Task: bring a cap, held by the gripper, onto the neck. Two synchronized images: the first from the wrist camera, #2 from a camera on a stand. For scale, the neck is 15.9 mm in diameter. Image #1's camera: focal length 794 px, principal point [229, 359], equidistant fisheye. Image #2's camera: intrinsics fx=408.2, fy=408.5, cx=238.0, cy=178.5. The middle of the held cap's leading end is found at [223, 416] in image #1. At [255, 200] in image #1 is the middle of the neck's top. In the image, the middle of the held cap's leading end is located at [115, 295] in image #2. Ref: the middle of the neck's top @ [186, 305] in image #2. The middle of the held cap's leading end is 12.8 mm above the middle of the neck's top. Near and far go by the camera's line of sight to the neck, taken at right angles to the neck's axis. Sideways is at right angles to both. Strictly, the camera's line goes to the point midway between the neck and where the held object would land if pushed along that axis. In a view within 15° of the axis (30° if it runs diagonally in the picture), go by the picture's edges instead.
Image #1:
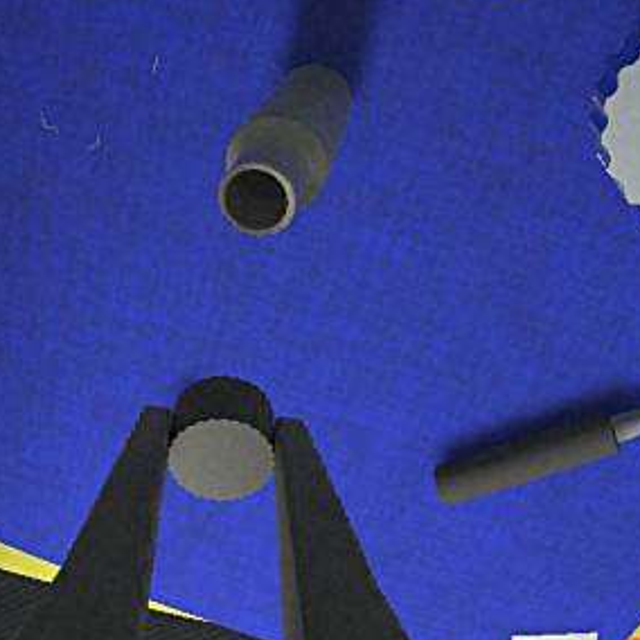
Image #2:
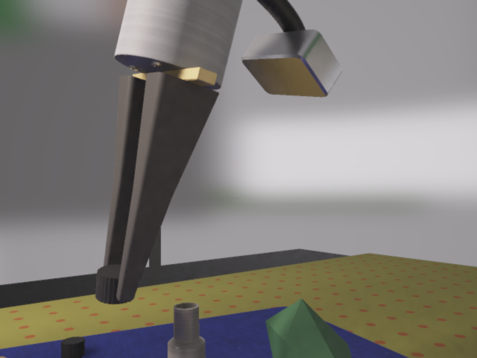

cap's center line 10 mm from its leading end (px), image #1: [222, 446]
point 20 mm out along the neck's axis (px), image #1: [232, 239]
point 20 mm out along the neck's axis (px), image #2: [186, 273]
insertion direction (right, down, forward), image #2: [0.01, 1.00, -0.04]
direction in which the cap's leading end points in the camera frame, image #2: [-0.11, 0.98, 0.14]
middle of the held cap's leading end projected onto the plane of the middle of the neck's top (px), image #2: [115, 318]
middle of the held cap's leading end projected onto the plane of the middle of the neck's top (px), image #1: [236, 384]
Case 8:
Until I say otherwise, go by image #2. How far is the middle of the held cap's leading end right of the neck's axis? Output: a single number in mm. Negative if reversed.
-41
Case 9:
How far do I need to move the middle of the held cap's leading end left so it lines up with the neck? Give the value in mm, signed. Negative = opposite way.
-41
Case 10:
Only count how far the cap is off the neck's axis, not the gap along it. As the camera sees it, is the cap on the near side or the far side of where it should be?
the near side
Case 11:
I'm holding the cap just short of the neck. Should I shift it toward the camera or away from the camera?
I should shift it away from the camera.
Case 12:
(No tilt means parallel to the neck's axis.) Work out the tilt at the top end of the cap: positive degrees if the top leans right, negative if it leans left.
+5°
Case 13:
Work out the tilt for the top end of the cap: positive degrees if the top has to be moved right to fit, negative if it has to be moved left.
-5°
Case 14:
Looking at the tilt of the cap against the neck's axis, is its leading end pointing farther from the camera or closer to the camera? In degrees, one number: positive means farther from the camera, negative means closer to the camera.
11
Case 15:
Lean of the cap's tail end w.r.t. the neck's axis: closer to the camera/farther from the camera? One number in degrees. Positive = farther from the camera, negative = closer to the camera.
-11
